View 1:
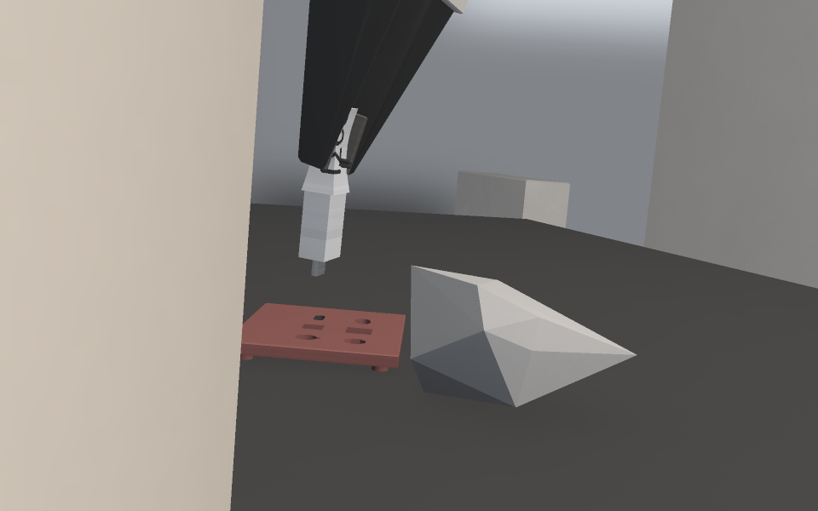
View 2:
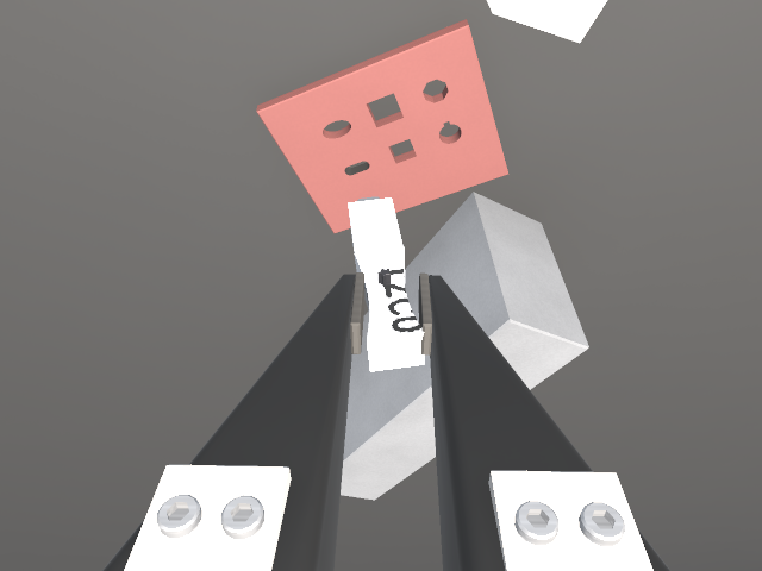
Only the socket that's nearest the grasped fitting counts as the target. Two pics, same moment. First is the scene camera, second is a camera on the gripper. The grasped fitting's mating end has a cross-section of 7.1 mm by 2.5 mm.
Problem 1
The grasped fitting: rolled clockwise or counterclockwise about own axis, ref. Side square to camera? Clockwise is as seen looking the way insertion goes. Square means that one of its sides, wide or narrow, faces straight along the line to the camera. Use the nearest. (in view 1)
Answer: clockwise
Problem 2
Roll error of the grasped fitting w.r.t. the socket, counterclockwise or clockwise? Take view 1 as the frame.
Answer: clockwise
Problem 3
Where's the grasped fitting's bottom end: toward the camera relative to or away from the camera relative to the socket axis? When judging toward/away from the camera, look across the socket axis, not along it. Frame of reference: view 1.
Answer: toward
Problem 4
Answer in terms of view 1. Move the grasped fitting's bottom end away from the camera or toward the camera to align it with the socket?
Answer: away
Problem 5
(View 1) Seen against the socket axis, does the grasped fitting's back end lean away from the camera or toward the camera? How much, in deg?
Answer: toward, 4.3°
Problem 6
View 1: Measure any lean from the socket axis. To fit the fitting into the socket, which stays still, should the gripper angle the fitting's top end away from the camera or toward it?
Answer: Angle the top end 4.3 degrees away from the camera.
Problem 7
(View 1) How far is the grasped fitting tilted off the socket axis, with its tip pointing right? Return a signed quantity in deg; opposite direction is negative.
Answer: -1.5
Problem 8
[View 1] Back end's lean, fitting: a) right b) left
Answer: a
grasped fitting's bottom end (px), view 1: x=317, y=274
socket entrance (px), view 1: x=319, y=317
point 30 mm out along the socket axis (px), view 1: x=325, y=231
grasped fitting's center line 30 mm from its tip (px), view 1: x=326, y=187
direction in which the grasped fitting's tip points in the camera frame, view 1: [-0.11, 0.97, 0.20]
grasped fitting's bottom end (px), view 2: x=368, y=200
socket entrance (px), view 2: x=357, y=168
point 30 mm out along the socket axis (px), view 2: x=361, y=234
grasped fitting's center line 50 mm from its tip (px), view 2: x=392, y=329
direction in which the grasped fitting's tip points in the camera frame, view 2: [-0.12, -0.70, 0.70]
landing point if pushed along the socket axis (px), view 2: x=365, y=168
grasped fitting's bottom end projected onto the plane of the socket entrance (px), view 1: x=314, y=318
